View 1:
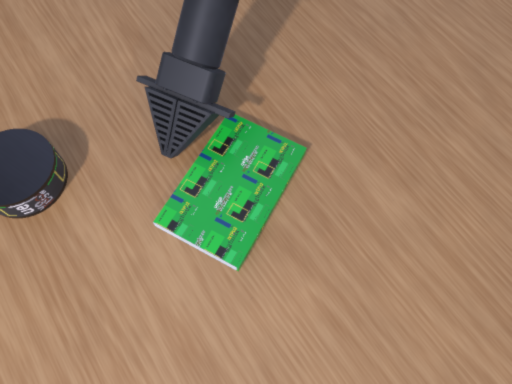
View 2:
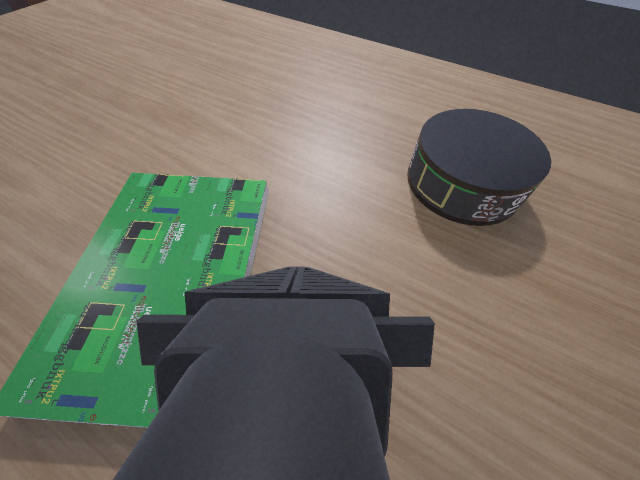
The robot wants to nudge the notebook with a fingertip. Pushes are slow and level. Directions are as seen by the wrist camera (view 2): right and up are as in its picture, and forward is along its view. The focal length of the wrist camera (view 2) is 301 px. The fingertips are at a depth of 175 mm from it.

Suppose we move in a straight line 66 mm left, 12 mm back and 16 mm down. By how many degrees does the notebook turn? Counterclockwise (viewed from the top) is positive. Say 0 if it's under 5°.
-27
